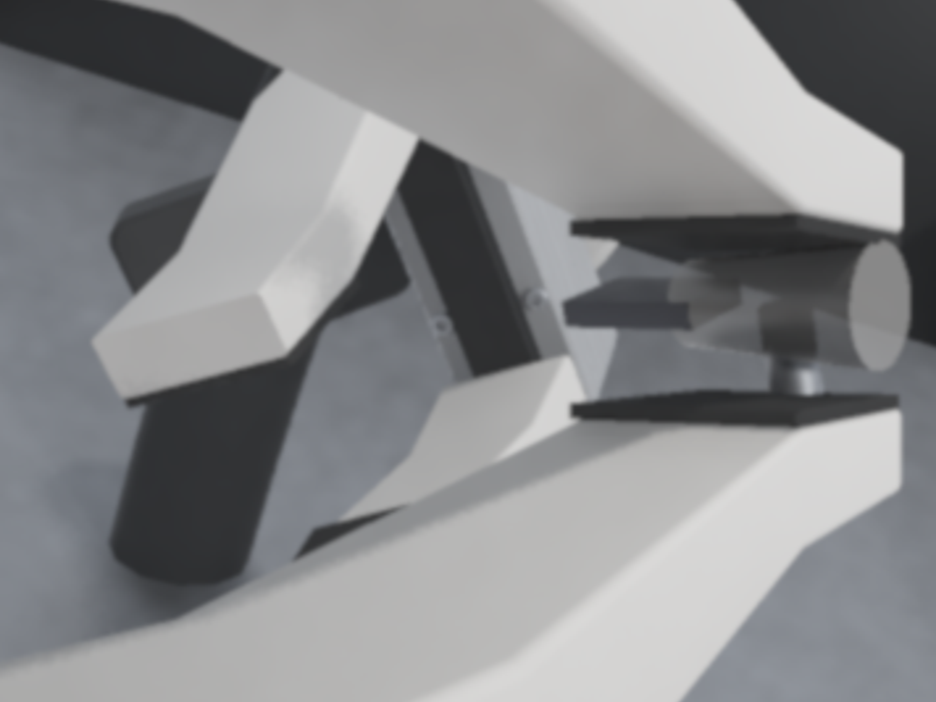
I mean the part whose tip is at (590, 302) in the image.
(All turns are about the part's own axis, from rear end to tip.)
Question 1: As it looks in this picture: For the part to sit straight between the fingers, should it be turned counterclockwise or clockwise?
clockwise
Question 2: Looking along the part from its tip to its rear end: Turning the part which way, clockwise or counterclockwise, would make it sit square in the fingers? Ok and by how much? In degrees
counterclockwise, 16 degrees
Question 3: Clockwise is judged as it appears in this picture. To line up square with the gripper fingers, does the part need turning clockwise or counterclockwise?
clockwise
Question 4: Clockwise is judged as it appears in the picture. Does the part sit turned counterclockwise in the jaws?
yes
